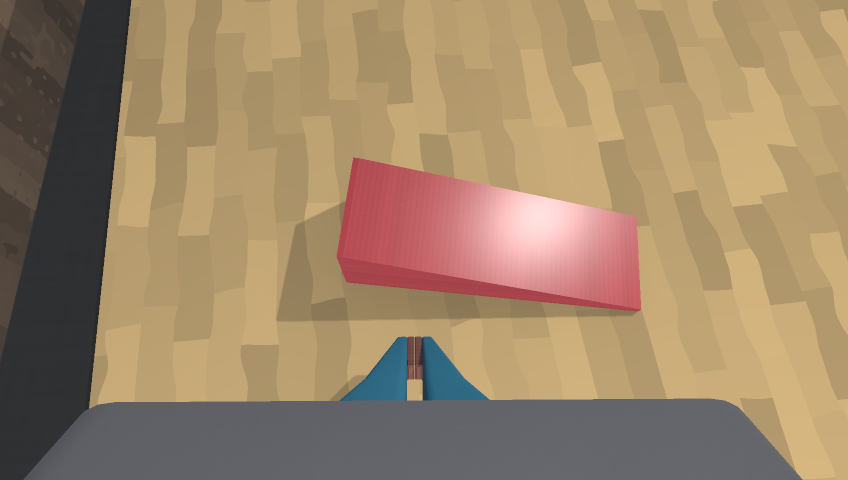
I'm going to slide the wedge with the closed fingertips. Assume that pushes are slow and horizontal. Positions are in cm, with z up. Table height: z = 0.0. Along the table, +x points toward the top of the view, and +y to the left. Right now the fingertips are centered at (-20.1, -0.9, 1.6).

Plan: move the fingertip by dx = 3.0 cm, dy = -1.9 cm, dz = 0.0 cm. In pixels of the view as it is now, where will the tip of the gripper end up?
(471, 253)

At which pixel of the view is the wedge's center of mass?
(458, 237)

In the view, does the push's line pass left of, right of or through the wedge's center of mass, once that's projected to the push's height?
Right of it

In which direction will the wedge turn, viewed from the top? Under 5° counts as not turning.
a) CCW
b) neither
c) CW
a
